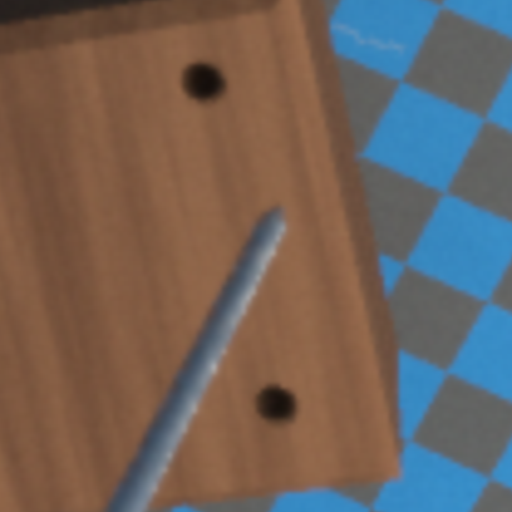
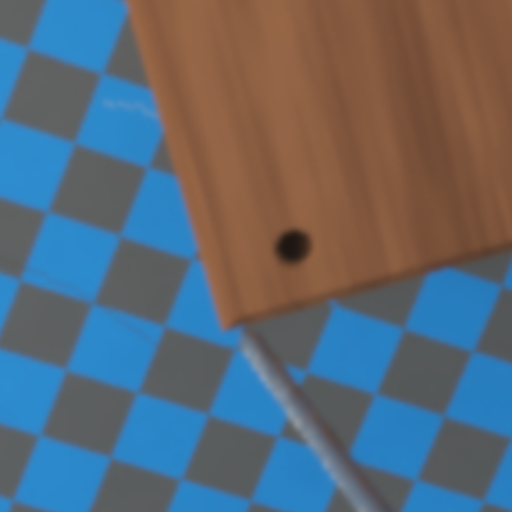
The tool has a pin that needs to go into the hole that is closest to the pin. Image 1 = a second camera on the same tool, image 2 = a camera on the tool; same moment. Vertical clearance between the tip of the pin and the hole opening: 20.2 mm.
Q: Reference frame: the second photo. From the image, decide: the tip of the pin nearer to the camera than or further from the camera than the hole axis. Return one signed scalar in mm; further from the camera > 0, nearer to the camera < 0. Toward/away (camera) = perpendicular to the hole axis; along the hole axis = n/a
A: -2.5

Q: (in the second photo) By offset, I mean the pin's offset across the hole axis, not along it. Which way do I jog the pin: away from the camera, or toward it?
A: away

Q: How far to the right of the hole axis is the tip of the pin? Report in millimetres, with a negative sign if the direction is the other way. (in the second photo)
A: -6.5

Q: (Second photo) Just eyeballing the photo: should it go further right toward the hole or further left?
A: It should go further right.

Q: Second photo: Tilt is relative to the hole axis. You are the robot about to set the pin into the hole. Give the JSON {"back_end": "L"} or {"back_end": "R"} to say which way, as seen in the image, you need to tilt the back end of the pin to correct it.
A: {"back_end": "L"}

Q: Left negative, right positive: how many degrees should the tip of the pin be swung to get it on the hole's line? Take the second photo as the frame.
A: 10.9°
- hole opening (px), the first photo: [200, 83]
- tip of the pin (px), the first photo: [280, 207]
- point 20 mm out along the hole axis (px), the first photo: [187, 186]
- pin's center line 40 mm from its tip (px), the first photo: [142, 476]
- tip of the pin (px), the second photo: [242, 330]
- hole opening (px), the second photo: [295, 248]
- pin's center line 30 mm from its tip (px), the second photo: [352, 480]
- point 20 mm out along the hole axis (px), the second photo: [321, 335]
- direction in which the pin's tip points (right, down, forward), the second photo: [-0.29, -0.23, 0.93]
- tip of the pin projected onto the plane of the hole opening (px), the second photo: [223, 241]
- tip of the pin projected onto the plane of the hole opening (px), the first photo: [285, 101]

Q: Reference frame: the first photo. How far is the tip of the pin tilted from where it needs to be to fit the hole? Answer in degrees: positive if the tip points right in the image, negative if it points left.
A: +10.9°

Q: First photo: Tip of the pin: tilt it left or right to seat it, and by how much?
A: Left by 10.9°
